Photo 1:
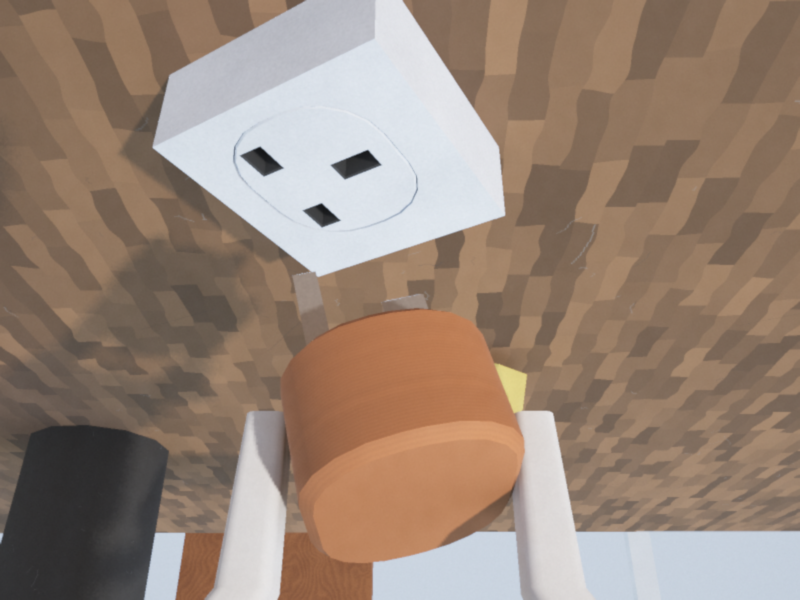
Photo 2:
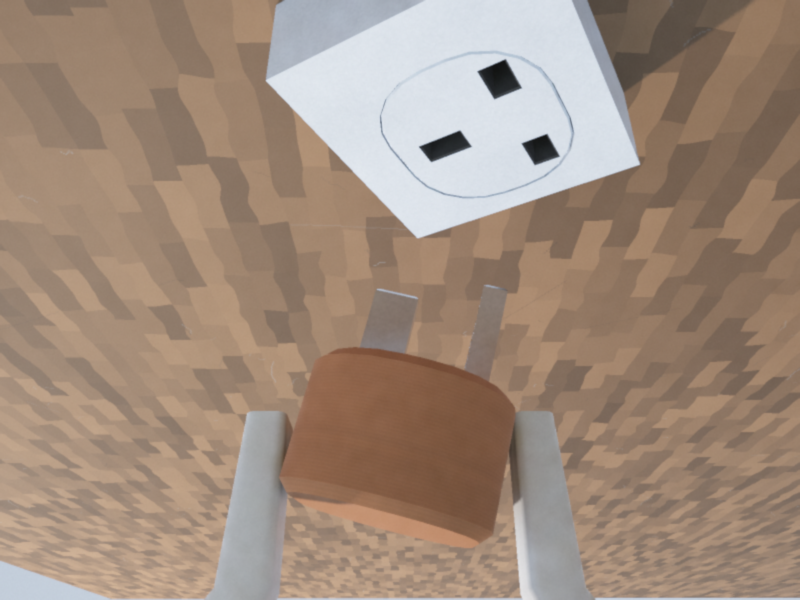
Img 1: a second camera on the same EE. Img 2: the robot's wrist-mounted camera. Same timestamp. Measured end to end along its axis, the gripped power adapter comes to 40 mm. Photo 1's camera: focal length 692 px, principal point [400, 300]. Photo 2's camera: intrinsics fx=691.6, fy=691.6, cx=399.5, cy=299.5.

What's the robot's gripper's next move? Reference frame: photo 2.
Swing the gripped power adapter's rear end 15° right and 7° closer to the camera, pivoting on its leading end. Turn it 30° counterclockwise, as seen from its rear end. Shift the gripped power adapter 9.6 mm right and 4.5 mm closer to the camera. Then slide it straight in.
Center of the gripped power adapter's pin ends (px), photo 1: [363, 310]
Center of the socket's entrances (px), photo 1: [327, 176]
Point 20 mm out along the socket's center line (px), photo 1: [322, 251]
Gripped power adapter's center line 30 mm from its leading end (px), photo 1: [402, 453]
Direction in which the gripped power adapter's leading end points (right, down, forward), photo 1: [-0.24, -0.76, 0.60]
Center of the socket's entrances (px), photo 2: [478, 134]
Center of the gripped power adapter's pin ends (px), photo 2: [437, 304]
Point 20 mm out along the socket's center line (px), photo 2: [484, 212]
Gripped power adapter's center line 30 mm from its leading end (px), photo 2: [397, 464]
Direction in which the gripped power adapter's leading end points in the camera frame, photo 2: [0.24, -0.90, 0.36]
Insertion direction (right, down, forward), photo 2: [0.00, -0.86, 0.50]
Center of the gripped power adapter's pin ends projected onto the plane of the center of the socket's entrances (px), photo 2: [432, 152]
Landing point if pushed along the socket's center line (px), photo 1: [367, 159]
